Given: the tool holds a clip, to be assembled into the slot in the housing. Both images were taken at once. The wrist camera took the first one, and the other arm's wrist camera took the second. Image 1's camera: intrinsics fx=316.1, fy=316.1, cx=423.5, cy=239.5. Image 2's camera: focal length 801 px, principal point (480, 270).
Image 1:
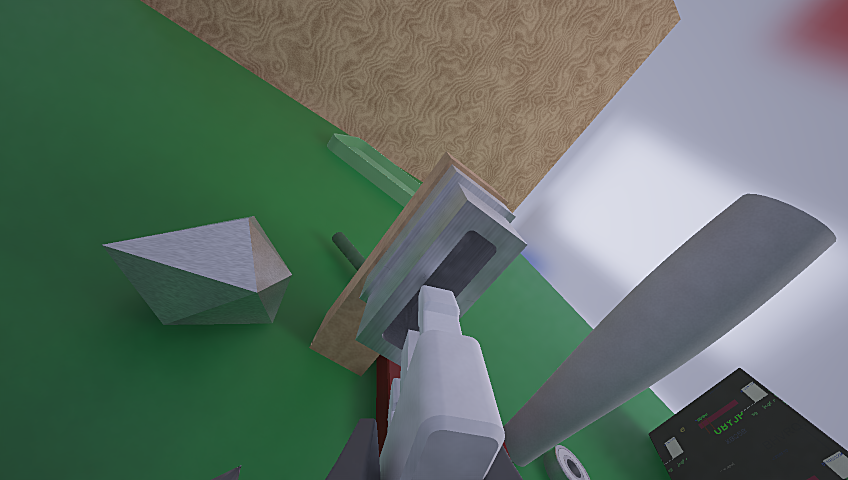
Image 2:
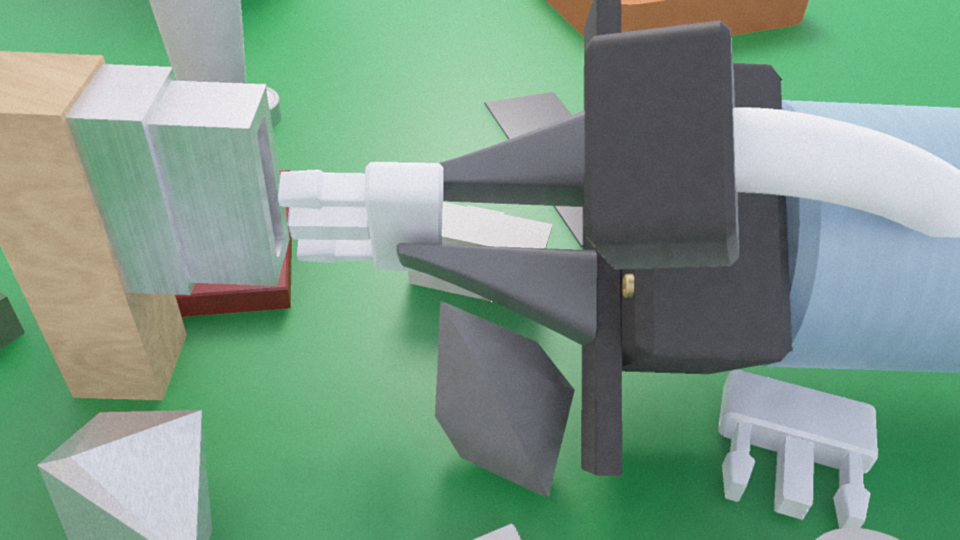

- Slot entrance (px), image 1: (436, 295)
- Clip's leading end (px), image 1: (420, 342)
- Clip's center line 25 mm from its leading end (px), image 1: (423, 448)
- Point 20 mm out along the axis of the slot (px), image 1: (440, 356)
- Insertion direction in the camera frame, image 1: [0.00, -0.35, 0.94]
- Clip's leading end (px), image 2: (290, 219)
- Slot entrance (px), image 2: (271, 190)
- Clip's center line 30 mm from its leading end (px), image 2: (419, 221)
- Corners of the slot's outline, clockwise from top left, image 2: (264, 113), (284, 237), (277, 259), (256, 134)
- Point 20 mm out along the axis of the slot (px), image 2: (362, 193)
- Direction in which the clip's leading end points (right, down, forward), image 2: [-1.00, -0.01, -0.05]
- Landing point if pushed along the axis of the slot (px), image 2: (281, 218)
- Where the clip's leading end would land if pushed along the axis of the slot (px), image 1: (420, 336)
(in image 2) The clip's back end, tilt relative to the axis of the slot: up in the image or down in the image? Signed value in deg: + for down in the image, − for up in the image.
-1
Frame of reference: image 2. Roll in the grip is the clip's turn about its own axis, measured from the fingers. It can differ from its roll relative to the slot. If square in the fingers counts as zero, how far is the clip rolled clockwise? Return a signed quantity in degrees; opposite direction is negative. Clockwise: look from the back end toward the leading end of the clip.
15
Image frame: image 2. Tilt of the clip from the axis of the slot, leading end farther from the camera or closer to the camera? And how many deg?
Closer, 2°
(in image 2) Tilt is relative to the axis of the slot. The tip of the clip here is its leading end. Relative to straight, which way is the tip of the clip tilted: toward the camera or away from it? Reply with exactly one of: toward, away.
toward
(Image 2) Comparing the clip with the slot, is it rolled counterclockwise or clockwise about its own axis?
Counterclockwise
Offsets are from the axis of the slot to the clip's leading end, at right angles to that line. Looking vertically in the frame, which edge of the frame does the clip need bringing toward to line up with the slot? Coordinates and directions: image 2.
The top edge
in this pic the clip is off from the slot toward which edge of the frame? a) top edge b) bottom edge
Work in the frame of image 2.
b
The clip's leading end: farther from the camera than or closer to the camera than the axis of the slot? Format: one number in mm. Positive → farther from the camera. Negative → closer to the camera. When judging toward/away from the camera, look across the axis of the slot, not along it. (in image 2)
10.0
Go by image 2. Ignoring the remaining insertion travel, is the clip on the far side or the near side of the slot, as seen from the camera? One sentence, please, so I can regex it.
It is on the far side.
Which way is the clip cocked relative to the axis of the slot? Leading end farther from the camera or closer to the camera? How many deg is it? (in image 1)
Closer, 1°
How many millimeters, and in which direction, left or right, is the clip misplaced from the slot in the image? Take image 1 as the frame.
3.9 mm, left
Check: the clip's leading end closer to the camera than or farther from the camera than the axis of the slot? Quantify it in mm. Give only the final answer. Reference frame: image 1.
Farther, 11.2 mm
